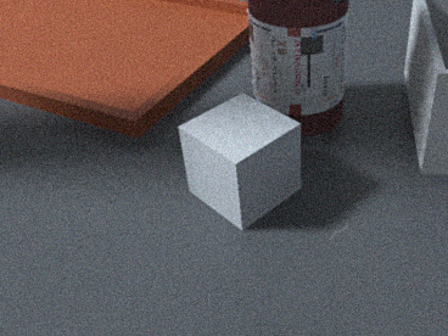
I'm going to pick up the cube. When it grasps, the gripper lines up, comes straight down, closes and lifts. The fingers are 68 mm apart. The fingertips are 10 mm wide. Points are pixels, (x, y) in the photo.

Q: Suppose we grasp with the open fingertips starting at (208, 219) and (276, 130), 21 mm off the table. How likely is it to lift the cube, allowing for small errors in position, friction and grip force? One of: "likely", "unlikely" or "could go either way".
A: likely
